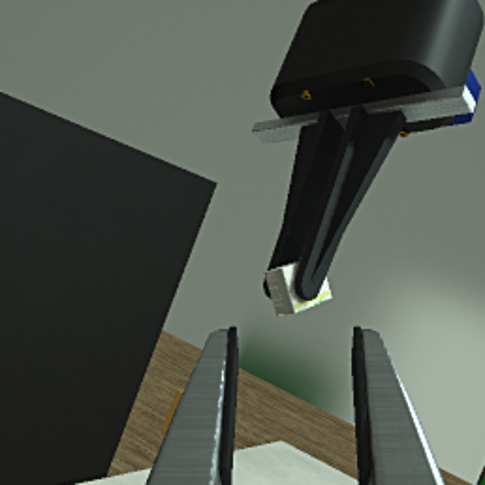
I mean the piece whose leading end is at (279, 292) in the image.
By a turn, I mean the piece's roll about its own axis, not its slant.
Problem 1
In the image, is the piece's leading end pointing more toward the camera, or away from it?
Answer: Toward
